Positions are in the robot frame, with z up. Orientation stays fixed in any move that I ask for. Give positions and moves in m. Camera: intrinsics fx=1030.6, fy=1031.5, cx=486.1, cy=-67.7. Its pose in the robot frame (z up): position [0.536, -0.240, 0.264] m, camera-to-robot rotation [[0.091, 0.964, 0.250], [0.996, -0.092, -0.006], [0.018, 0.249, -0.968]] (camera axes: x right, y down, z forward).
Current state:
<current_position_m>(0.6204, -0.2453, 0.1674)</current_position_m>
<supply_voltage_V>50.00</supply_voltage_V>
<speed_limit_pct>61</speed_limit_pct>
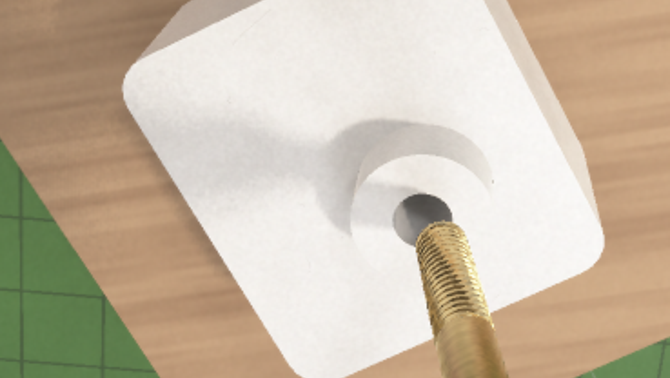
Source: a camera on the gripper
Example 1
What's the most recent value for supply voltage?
50.00 V
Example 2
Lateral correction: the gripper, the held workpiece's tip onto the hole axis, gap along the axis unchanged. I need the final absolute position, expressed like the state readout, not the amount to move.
(0.6214, -0.2485, 0.1674)
